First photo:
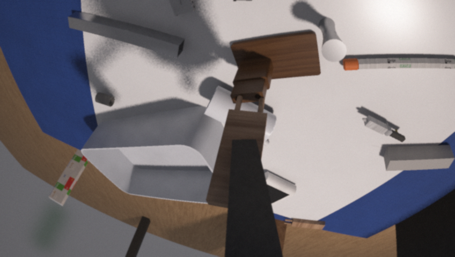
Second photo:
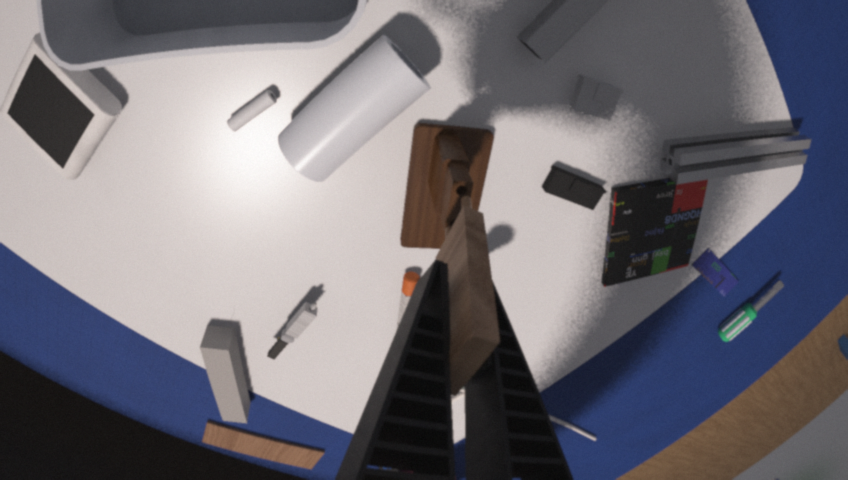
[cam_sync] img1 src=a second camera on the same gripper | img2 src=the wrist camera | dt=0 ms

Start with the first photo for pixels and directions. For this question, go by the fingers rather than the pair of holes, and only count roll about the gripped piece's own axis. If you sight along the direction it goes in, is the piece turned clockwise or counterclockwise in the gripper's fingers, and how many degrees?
Counterclockwise, 3 degrees
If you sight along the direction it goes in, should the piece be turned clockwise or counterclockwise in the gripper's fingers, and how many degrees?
Clockwise, 3 degrees
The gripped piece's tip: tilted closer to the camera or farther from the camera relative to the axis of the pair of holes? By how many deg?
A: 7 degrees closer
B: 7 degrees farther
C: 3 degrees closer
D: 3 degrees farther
A
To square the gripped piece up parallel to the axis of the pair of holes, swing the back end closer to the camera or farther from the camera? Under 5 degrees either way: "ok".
closer
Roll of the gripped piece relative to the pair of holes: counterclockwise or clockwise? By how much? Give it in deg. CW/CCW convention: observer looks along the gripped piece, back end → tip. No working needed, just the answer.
clockwise, 16 degrees
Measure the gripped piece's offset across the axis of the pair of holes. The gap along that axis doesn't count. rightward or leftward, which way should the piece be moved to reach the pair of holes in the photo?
leftward
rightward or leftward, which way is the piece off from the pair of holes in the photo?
rightward
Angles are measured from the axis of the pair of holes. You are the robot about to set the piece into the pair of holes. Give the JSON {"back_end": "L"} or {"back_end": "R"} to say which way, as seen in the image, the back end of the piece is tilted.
{"back_end": "R"}
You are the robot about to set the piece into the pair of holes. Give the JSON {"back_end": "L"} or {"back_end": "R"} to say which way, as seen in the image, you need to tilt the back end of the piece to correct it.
{"back_end": "L"}
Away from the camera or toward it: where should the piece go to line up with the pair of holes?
Away from it
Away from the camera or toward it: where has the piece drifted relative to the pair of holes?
Toward it
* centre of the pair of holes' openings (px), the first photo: (247, 97)
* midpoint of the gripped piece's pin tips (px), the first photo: (251, 97)
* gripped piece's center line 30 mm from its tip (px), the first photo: (245, 130)
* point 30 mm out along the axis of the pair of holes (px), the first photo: (238, 126)
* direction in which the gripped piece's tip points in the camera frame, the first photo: [0.20, -0.82, 0.54]
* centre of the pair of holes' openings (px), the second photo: (458, 207)
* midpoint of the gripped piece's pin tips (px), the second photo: (457, 214)
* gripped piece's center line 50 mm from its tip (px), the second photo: (460, 291)
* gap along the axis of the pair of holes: 0.7 mm
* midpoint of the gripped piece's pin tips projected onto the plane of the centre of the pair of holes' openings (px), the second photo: (457, 214)
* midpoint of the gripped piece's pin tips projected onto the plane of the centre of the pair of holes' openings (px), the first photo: (251, 97)
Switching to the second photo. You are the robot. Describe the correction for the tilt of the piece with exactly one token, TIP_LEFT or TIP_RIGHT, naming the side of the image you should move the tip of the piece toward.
TIP_LEFT
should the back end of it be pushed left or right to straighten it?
right
